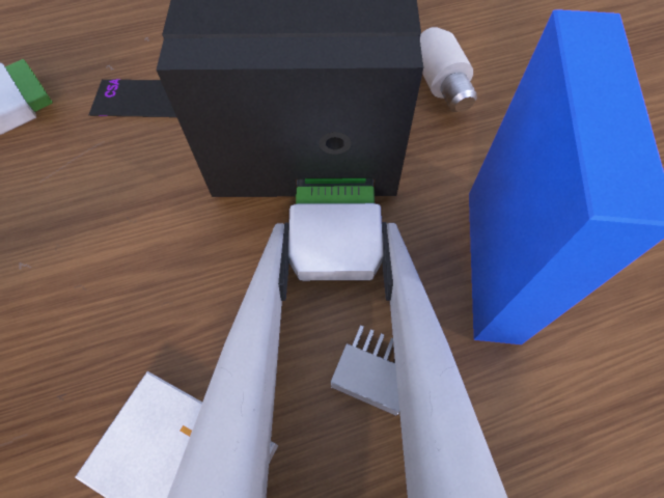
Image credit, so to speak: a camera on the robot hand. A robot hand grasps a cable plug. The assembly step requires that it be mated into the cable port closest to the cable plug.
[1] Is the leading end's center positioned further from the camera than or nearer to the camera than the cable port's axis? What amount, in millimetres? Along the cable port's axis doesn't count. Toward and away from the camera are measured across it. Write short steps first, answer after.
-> Leading end at x=335, y=190, cable port at x=335, y=183
Gap along the axis ≈ 3.0 mm
Pushed straight in, it lands at x=335, y=183
Its miss has a component of 0.1 px further from the camera
Scale that way ≈ 1.6 px/mm
Offset = 0.1 / 1.6 = 0.1 mm
=> Further, 0.1 mm
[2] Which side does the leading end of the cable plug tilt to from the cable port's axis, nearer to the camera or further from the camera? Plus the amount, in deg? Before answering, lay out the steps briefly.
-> If it were straight, the cable plug would be seen about 55° from end-on
It's seen about 55° from end-on
Its rear end leans 55 - 55 = 0°
=> 0 deg
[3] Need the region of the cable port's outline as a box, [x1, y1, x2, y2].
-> [296, 178, 374, 188]
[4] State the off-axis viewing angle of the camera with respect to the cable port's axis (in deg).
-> 55 deg
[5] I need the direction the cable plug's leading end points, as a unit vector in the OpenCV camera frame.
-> [0.00, -0.89, 0.46]
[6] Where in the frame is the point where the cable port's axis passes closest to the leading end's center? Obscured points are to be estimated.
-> x=335, y=190
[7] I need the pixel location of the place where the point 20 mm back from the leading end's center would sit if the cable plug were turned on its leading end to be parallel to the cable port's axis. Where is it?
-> x=335, y=238
